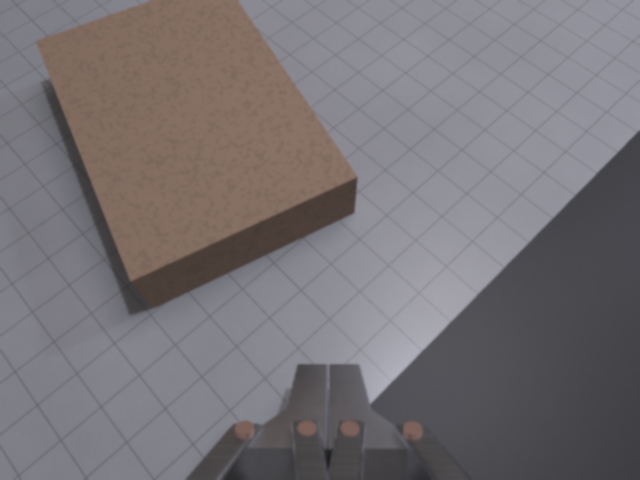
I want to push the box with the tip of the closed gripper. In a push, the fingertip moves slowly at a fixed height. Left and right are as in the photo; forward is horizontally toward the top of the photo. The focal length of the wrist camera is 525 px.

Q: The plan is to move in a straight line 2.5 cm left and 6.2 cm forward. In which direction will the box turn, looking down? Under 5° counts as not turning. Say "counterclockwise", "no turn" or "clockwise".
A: no turn
